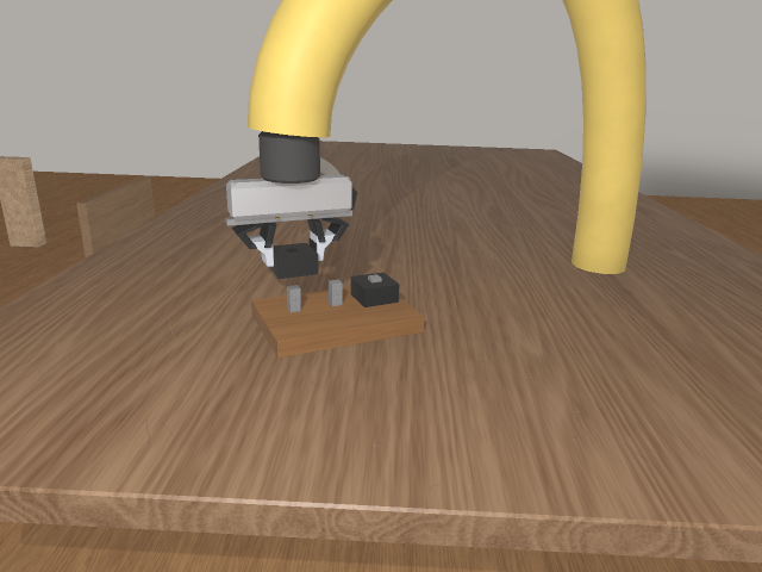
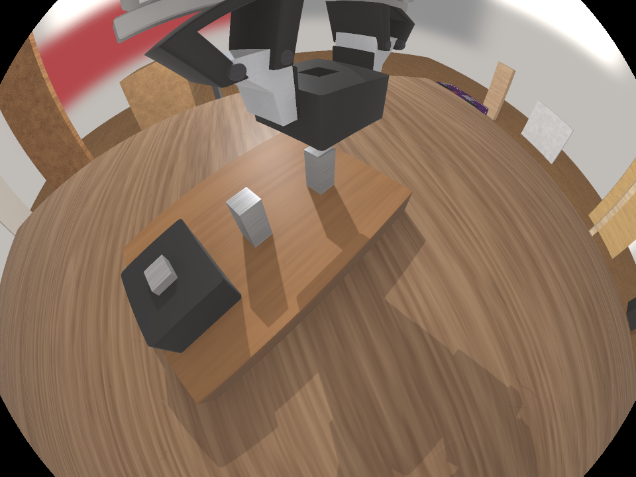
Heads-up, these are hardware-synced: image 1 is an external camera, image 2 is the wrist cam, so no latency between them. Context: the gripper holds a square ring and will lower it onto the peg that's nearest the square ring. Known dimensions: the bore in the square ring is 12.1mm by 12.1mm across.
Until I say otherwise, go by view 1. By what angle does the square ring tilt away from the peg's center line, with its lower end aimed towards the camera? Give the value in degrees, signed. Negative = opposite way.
0
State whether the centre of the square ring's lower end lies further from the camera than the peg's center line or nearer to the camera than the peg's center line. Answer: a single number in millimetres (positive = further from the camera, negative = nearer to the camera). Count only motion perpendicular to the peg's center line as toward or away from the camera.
0.0
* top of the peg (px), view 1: [293, 287]
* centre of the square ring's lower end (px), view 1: [293, 270]
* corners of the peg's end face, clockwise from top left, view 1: [286, 286], [297, 284], [300, 288], [289, 289]
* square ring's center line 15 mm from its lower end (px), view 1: [292, 256]
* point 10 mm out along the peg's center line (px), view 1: [293, 278]
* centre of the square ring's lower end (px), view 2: [319, 115]
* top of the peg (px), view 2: [319, 149]
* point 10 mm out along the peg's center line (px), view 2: [319, 132]
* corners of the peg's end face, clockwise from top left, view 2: [303, 149], [319, 140], [335, 148], [320, 158]
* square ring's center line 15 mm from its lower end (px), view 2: [318, 85]
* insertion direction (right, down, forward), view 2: [0.01, 0.52, 0.85]
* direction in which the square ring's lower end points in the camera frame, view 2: [0.01, 0.53, 0.85]
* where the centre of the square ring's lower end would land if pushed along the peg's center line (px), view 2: [319, 149]
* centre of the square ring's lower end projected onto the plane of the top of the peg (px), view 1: [293, 287]
